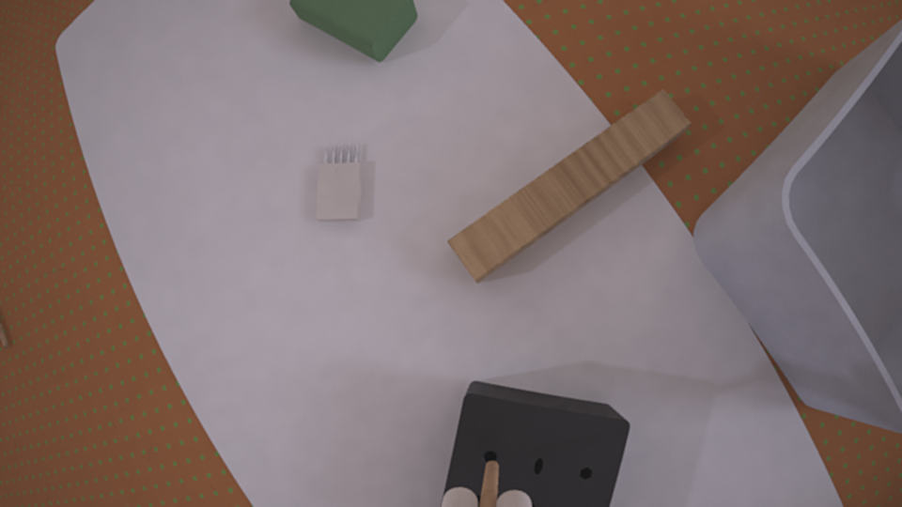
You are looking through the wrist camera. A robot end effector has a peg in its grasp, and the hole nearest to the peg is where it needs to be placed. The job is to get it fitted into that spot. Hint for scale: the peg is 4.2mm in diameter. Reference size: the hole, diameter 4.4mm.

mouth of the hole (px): (490, 457)
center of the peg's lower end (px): (492, 466)
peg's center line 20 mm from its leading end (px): (490, 483)
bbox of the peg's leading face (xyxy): [485, 460, 498, 472]
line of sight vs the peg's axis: 14°
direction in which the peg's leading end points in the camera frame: [0.10, 0.18, 0.98]
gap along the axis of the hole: 0.0104 m
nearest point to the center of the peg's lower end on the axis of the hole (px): (489, 466)
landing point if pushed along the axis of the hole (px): (492, 457)
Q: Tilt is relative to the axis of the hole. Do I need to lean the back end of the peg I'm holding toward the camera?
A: No.
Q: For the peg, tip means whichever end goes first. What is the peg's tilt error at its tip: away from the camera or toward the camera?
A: The tip is off by 4° away from the camera.
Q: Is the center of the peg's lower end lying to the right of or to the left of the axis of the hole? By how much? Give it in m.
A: 0.0009 m right
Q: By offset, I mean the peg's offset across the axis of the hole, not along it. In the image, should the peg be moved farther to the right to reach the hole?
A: No
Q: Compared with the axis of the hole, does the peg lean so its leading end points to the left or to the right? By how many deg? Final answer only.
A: 1° right
